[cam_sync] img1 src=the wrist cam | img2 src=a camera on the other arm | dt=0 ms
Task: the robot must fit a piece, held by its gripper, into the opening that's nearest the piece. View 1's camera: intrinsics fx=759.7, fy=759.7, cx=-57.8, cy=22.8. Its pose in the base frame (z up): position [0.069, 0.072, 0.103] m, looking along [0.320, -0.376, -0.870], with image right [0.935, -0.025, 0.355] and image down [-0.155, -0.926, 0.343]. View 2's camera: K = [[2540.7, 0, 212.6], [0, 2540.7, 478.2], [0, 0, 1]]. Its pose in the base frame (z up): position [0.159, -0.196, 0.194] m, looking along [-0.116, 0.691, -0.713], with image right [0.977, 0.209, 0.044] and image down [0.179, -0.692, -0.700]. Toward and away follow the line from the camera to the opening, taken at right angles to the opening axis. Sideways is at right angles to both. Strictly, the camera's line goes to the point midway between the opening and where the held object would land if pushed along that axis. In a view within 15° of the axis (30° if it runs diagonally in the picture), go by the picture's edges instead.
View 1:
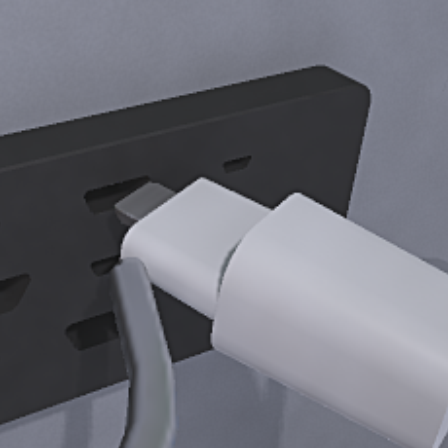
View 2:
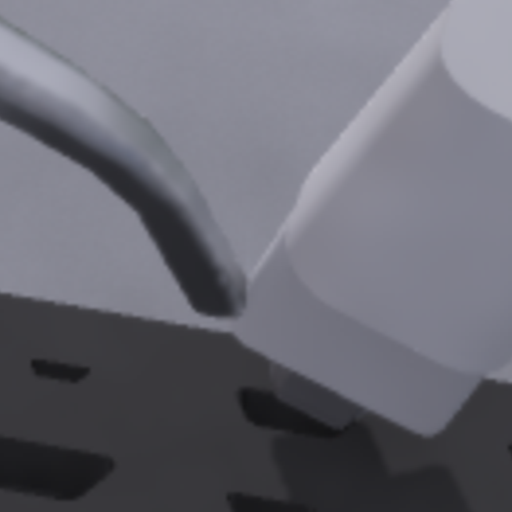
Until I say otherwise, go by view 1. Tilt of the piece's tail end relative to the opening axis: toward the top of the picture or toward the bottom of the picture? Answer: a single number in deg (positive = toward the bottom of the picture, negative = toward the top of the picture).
-15

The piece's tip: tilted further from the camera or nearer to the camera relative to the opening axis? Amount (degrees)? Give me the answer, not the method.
16° nearer

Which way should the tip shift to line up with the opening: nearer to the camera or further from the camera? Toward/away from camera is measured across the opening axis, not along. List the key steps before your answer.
View 1: tip at (131, 201), opening at (117, 196)
View 2: tip at (311, 403), opening at (296, 414)
Let g be the gap along the axis, d the offset away from view 1's camera, and s the offset downward in view 1
s ≈ -1.1 mm
In view 1 it looks 2.2 mm out along the axis: 0.74 g + 0.68 d = 2.2
In view 2 it looks 1.3 mm out along the axis: 0.72 g - 0.58 d - 0.38 s = 1.3
Solving: g = 2.0 mm, d = 1.0 mm
Final answer: Nearer
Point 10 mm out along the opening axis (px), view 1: (151, 229)
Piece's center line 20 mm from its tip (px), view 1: (240, 259)
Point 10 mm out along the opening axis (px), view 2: (302, 343)
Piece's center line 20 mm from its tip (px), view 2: (397, 284)
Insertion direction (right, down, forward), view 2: [-0.04, 0.70, 0.71]
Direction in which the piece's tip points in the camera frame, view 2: [-0.39, 0.56, 0.73]
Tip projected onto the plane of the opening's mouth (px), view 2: (309, 417)
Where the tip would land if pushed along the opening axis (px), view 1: (124, 194)

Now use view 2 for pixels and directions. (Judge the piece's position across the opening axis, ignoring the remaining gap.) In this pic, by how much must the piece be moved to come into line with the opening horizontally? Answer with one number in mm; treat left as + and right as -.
+1.5 mm

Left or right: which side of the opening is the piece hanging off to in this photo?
right
